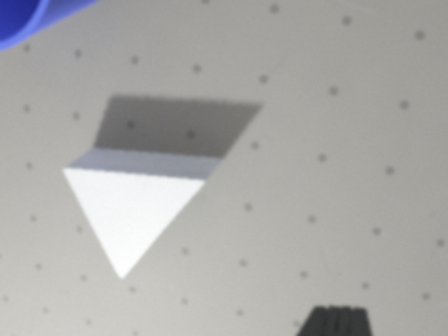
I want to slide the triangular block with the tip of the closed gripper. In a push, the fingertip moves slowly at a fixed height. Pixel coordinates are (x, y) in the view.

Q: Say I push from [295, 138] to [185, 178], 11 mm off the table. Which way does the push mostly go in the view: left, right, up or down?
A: left

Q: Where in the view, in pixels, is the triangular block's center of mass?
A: [138, 198]

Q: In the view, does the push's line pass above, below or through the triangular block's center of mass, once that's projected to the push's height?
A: Through it

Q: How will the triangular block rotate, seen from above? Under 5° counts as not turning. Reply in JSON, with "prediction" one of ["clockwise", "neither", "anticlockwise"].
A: {"prediction": "neither"}
